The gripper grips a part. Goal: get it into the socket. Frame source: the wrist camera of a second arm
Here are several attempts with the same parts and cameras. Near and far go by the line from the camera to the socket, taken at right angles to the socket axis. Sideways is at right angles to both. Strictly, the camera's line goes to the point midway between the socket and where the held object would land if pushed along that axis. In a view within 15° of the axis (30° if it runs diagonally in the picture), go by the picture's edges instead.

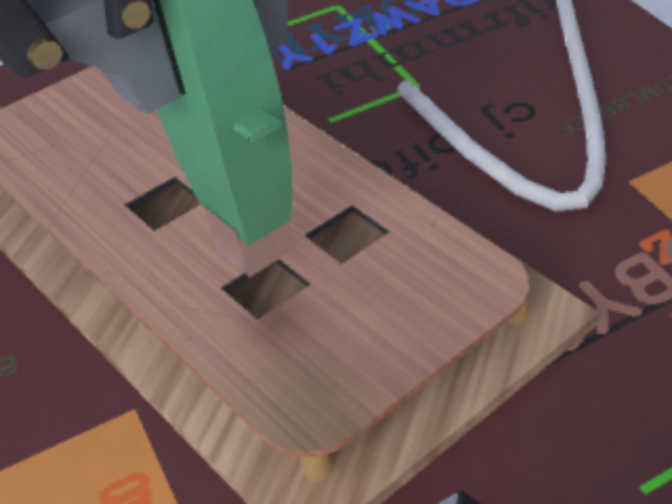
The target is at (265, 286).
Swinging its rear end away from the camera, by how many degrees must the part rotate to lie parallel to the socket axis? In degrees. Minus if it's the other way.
0

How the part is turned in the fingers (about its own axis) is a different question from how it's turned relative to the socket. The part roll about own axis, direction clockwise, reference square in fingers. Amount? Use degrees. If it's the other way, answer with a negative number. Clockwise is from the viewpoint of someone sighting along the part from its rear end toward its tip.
0

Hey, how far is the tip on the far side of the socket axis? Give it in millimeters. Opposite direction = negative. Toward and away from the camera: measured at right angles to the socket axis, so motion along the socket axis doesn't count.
0.0

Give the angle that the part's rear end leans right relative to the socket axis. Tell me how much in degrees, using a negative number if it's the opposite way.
0

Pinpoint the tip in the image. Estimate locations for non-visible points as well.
(256, 251)

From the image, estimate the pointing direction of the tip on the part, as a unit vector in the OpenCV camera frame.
[0.05, 0.79, 0.61]

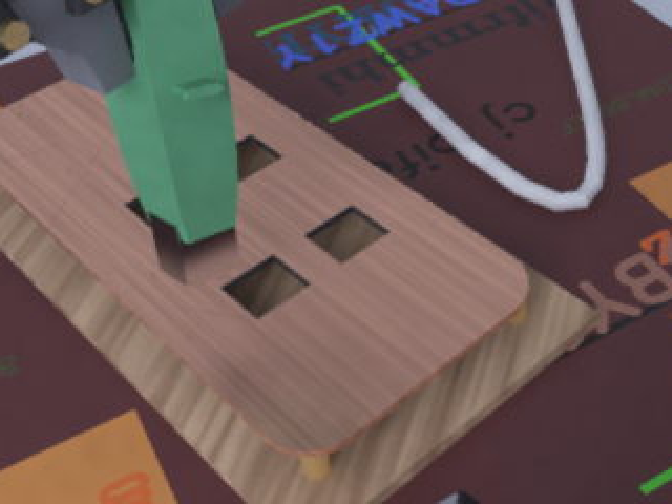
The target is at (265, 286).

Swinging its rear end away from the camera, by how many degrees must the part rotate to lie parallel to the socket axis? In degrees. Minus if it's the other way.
-17

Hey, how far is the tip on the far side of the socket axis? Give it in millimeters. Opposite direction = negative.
-8.1

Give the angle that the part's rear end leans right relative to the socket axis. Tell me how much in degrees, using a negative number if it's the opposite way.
5

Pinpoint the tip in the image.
(201, 269)

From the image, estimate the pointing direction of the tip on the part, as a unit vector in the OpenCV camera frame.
[0.08, 0.93, 0.35]

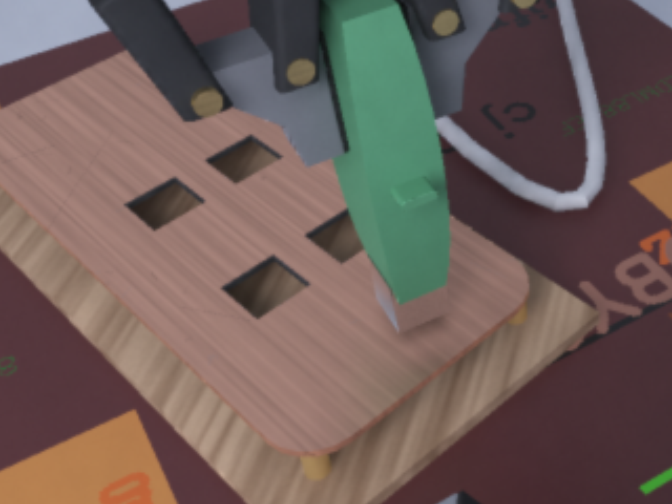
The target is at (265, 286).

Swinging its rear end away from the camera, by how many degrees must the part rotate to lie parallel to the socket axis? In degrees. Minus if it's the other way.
-1

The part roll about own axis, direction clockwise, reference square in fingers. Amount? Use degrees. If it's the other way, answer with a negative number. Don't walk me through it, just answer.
0

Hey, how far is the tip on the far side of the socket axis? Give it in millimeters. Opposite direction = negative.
-16.5

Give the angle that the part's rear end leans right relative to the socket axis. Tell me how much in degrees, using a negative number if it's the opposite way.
-1

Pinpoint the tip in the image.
(413, 306)

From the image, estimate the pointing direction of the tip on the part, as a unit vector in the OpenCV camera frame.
[0.08, 0.80, 0.59]

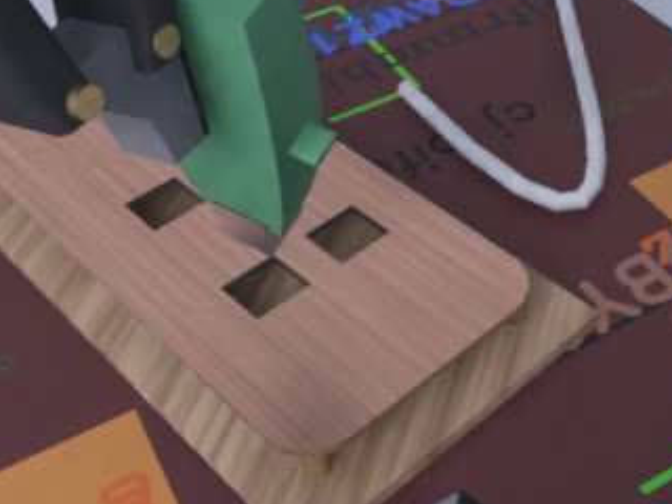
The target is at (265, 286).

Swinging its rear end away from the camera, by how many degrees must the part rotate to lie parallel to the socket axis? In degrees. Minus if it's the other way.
22

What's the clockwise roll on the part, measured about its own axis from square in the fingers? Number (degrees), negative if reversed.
-3

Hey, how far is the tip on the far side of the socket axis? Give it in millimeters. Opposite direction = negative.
-8.0

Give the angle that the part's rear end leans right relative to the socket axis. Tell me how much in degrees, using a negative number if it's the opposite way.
1

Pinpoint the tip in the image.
(262, 222)

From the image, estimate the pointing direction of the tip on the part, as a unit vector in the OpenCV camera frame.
[-0.11, 0.53, 0.84]

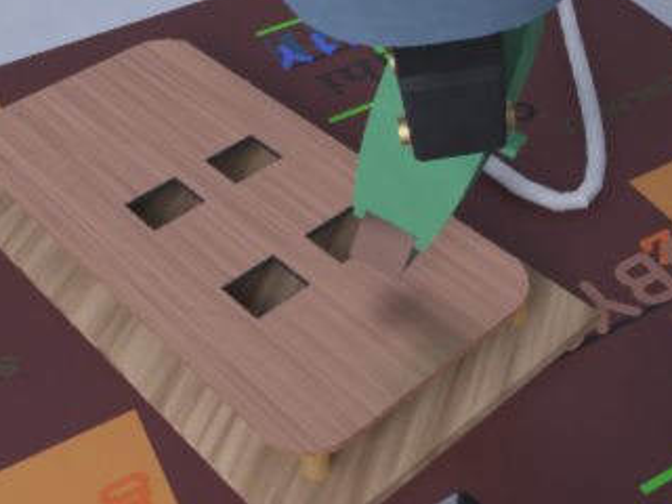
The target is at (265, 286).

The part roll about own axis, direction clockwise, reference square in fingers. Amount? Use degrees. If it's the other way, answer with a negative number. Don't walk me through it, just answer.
33

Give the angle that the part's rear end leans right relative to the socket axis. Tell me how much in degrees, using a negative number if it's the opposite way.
23

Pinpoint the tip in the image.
(385, 253)

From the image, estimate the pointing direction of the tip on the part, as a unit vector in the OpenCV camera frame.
[-0.35, 0.75, 0.55]

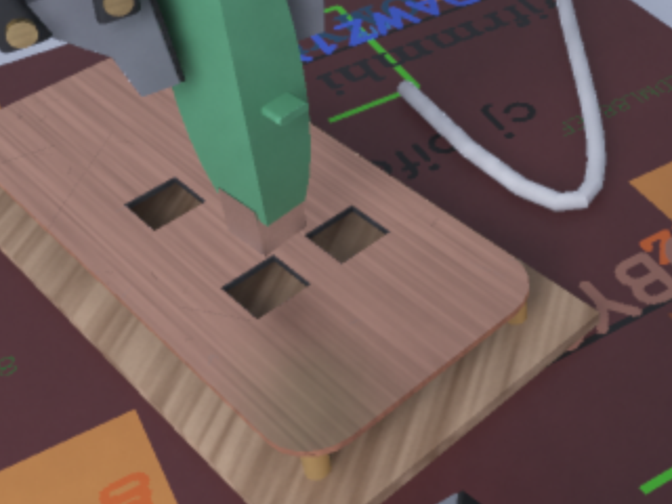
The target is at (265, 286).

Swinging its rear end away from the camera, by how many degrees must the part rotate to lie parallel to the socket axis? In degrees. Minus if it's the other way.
3

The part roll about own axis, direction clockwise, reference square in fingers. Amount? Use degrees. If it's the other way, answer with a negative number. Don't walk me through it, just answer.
-22

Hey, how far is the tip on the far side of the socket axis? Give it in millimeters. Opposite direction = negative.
3.4

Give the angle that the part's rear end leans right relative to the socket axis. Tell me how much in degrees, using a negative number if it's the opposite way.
2

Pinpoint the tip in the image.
(268, 230)

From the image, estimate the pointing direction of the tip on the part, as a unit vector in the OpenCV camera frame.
[0.00, 0.77, 0.64]

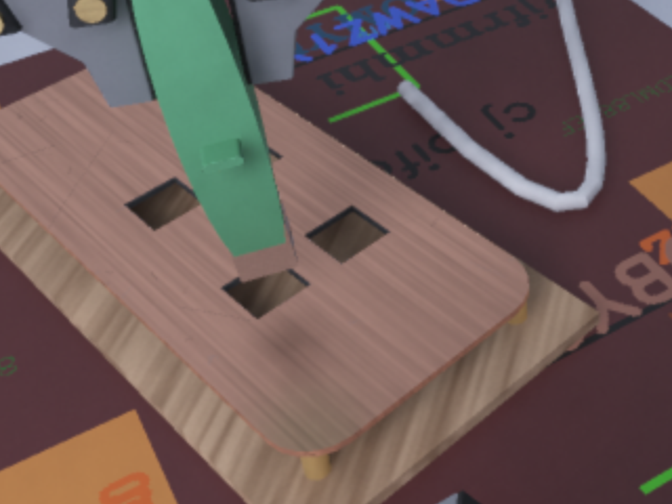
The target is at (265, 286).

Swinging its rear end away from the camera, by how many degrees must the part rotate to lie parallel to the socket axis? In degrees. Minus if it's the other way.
3

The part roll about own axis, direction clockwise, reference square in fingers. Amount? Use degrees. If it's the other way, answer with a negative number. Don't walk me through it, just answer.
-2

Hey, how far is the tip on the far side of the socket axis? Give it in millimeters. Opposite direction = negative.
-5.2

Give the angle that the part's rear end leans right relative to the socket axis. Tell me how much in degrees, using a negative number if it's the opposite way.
-4

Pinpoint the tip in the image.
(267, 255)

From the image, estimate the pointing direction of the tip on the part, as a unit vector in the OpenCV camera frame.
[0.08, 0.74, 0.67]

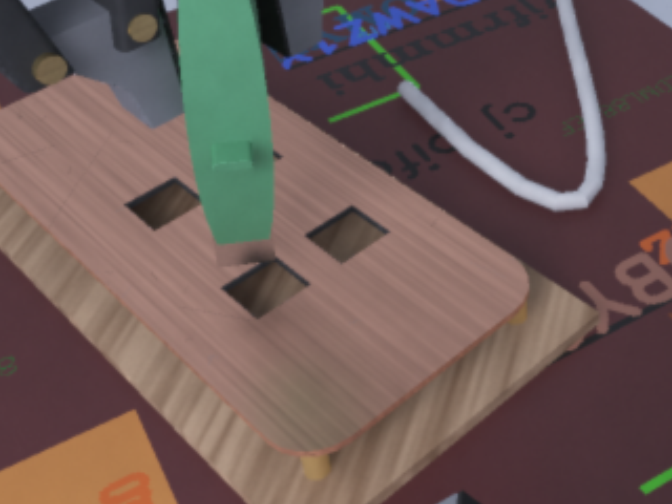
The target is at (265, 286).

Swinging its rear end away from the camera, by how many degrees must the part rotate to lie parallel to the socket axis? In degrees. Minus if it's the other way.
9

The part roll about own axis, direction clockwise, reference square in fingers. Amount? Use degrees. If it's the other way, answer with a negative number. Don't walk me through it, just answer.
32

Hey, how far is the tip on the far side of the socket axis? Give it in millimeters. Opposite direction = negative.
1.7

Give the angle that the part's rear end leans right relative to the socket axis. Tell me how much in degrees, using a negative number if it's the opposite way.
5

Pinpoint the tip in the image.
(244, 243)

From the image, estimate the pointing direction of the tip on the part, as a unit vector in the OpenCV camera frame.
[-0.10, 0.72, 0.69]
